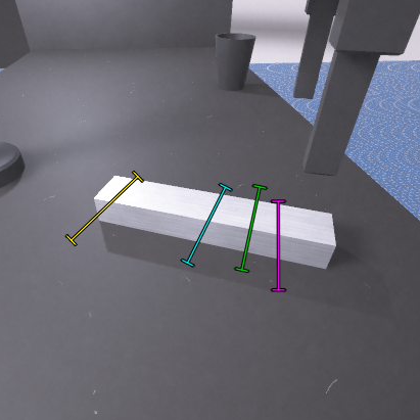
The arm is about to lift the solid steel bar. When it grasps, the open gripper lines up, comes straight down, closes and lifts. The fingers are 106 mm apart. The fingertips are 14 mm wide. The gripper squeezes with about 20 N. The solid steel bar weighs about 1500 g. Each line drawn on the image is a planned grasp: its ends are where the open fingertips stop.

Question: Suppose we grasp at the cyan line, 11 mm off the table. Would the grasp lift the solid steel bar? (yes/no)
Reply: yes
